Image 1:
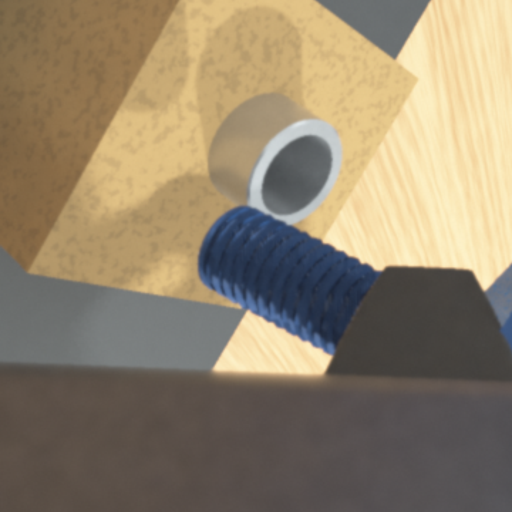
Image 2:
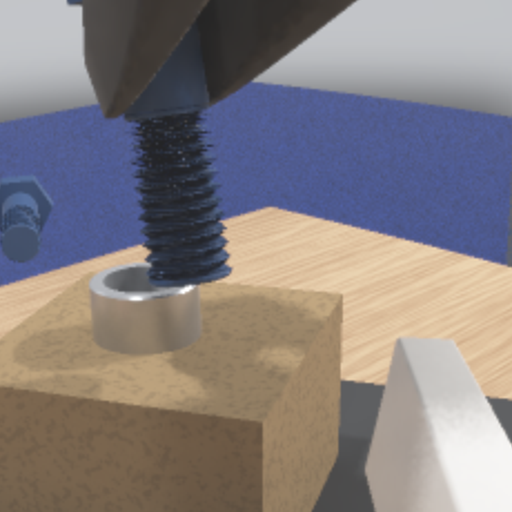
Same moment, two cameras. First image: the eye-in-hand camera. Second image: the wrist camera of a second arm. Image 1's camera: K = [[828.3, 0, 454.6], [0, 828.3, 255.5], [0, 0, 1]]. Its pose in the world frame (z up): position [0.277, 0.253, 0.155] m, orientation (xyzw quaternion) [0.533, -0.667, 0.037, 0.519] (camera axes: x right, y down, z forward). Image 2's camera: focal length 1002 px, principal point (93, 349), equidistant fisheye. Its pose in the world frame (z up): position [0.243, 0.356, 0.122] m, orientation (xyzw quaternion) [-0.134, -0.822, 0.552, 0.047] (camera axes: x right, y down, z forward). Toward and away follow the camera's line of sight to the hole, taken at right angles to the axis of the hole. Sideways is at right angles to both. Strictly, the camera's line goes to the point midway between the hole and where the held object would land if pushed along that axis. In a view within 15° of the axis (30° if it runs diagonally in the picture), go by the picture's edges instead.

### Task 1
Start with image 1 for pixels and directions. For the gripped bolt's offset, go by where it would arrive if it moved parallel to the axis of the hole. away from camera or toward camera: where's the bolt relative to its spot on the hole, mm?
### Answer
toward camera, 9.3 mm
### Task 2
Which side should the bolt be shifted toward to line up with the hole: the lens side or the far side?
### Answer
the far side
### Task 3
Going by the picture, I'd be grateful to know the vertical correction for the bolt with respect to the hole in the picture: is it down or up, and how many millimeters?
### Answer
Up, 17.1 mm
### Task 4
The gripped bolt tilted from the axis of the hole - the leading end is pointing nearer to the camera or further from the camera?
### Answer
Nearer
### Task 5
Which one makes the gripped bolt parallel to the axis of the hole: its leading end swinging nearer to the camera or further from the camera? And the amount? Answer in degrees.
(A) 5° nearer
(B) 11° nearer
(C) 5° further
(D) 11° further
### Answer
C
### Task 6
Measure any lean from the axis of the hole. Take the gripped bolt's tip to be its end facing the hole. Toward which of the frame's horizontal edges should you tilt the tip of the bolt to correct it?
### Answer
Toward the top edge
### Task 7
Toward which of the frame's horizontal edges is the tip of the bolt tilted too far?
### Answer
Toward the bottom edge
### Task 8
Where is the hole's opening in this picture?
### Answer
(298, 175)
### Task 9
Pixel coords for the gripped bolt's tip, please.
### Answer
(229, 246)
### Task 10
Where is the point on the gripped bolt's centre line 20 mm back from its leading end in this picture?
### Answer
(323, 295)
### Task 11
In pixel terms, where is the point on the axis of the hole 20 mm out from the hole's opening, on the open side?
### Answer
(373, 229)
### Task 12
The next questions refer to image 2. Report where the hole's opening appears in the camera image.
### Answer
(144, 278)
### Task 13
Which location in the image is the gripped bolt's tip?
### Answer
(190, 278)
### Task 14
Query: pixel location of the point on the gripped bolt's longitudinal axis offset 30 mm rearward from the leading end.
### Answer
(166, 114)
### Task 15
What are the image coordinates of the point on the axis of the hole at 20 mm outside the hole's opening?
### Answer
(138, 181)
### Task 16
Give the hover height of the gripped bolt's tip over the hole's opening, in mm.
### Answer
5.6 mm
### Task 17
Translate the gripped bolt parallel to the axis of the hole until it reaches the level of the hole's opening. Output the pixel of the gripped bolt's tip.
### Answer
(191, 307)
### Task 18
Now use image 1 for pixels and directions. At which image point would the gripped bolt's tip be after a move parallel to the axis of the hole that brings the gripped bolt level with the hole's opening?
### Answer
(209, 230)
